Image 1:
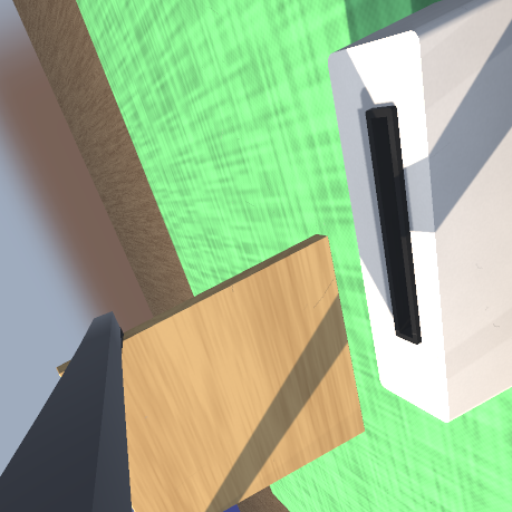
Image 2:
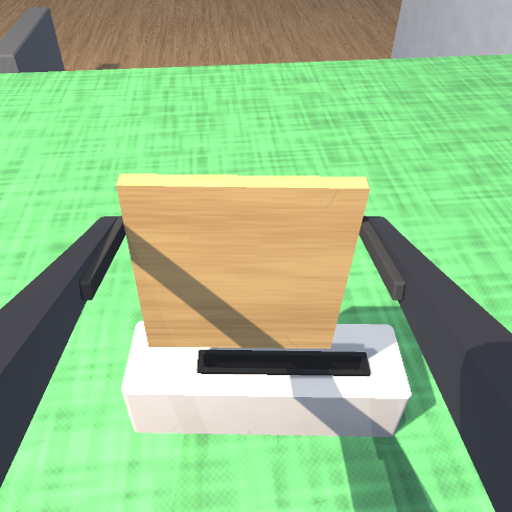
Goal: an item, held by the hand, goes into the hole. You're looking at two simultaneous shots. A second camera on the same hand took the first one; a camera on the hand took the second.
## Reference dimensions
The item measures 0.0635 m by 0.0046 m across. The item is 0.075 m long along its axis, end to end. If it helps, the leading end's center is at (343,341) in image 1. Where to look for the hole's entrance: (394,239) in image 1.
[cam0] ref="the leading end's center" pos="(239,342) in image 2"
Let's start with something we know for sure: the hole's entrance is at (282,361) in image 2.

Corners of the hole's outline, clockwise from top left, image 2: (202,353), (362,356), (365,369), (201,367)
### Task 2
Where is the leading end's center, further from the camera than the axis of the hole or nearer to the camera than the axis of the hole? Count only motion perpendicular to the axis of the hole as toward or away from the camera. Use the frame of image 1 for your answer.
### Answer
Further
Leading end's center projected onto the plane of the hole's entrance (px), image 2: (239,381)
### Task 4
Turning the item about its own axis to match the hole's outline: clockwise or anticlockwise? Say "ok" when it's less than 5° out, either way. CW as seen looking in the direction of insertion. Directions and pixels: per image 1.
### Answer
ok
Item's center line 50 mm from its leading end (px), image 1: (190,424)
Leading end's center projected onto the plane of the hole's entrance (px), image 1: (422,299)
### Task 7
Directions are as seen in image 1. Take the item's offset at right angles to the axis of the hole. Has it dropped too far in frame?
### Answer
Yes
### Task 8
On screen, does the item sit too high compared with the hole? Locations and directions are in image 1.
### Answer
No
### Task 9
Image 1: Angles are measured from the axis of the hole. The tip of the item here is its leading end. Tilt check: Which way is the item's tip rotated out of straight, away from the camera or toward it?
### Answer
The tip is rotated 2° away from the camera.
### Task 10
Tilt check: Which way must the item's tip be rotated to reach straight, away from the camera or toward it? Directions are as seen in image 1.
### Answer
The tip must be rotated 2° toward the camera.
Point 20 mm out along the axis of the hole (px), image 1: (333,270)
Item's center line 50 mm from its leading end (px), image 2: (241,246)
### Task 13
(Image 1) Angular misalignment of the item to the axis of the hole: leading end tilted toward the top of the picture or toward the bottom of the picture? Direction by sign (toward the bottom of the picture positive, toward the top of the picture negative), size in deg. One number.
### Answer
0
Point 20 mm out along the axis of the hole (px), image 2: (285,332)
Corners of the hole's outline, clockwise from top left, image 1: (370,118), (386,116), (412,338), (399,332)
